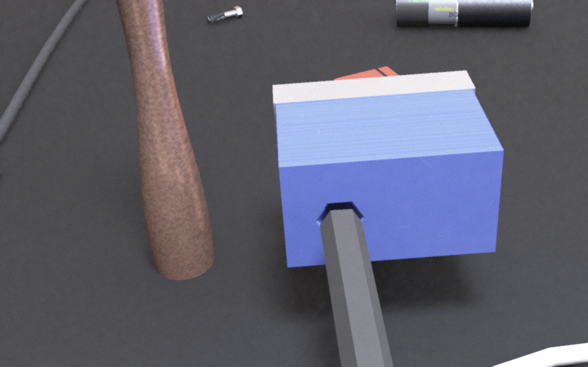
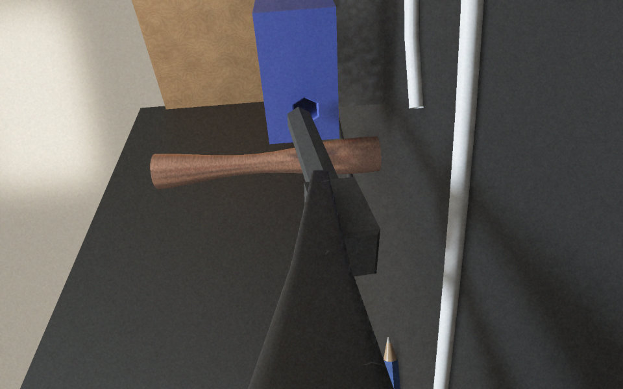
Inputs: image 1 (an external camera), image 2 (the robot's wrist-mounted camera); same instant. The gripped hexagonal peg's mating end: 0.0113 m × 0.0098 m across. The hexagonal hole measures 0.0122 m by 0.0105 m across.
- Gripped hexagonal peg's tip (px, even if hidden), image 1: (340, 221)
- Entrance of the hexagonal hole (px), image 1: (340, 220)
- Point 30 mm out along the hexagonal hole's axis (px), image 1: (351, 290)
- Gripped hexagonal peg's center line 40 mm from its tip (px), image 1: (362, 338)
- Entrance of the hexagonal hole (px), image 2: (305, 110)
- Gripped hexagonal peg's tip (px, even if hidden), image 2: (298, 118)
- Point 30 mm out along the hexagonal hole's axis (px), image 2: (309, 143)
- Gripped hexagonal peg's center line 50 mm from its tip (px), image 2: (319, 175)
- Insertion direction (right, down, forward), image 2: [-0.06, -0.58, 0.81]
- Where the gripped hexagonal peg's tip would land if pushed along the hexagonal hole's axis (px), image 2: (297, 112)
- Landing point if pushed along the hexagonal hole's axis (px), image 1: (338, 209)

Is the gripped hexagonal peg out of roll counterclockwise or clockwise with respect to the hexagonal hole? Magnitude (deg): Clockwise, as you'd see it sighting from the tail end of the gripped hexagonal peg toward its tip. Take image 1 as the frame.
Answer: Clockwise, 3°

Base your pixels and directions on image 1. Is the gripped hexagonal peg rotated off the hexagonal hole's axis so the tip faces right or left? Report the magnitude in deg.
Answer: Left, 1°

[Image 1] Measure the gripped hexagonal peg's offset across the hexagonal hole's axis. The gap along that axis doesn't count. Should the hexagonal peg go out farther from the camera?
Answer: Yes

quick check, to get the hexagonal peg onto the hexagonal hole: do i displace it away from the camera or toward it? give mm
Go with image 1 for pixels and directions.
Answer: away from the camera, 3.6 mm

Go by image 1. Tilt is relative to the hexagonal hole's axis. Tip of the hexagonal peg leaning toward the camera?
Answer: Yes

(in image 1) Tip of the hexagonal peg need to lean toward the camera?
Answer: No
